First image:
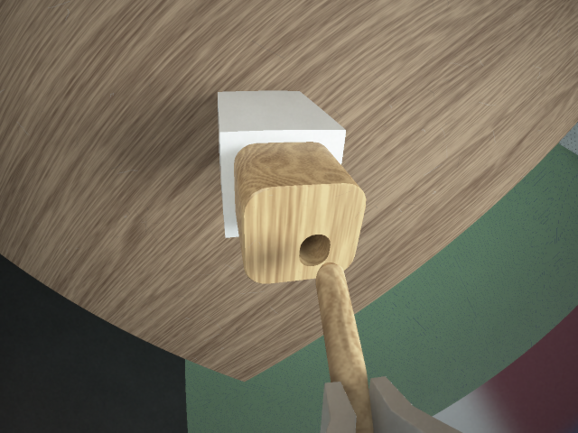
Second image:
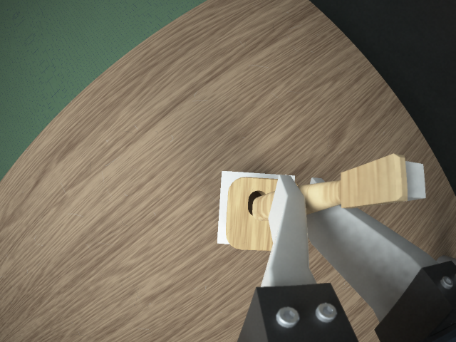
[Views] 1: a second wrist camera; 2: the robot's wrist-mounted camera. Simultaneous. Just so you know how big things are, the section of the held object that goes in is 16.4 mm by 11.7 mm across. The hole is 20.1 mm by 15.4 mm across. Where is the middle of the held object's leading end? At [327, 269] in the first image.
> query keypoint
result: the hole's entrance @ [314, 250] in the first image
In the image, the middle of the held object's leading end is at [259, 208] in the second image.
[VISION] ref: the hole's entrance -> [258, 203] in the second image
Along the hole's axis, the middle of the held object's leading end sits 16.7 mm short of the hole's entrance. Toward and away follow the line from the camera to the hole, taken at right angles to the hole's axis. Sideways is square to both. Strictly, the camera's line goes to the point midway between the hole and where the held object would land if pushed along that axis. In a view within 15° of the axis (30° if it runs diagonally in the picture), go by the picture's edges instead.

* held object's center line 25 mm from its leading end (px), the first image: [337, 317]
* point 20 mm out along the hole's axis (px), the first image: [327, 279]
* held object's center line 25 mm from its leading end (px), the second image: [270, 206]
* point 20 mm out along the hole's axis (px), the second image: [261, 205]
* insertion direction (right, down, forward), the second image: [-0.01, 0.08, 1.00]
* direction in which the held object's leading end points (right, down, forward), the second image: [-0.15, 0.19, 0.97]
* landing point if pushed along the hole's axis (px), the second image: [256, 207]
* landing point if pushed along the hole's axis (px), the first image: [317, 246]

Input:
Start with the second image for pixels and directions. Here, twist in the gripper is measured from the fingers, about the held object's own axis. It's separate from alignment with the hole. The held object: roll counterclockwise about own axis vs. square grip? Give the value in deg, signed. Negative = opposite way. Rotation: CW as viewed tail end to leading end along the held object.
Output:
0

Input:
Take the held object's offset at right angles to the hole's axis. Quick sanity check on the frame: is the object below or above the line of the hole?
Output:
Below

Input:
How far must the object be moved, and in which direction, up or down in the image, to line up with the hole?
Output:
3 mm up

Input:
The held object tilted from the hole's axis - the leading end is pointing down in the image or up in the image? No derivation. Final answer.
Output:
down

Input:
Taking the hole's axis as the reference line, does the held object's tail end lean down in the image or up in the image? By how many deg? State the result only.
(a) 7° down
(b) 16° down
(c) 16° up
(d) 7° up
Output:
d
